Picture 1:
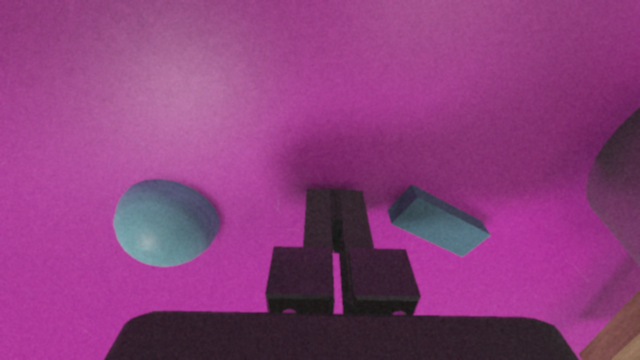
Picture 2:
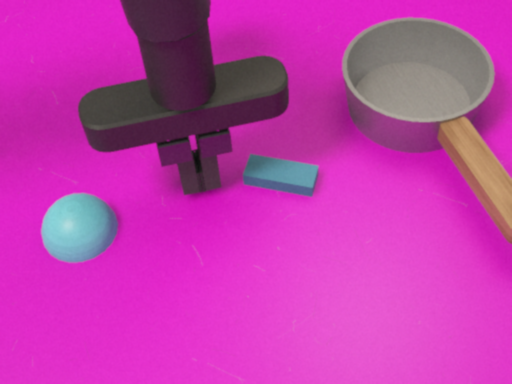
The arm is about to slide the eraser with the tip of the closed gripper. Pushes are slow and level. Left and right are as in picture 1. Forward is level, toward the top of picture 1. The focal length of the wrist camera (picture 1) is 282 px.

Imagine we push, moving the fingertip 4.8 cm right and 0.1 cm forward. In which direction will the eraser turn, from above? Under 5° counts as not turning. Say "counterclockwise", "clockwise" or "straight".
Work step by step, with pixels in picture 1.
The push goes from (333, 205) to (420, 204).
In picture 1, it goes mostly right.
The center of mass is at (438, 222).
The push's line passes above the center of mass.
Pushing right, above the center of mass, turns it clockwise.
Answer: clockwise

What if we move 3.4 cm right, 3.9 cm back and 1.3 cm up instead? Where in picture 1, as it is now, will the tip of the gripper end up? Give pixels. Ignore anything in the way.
(390, 271)
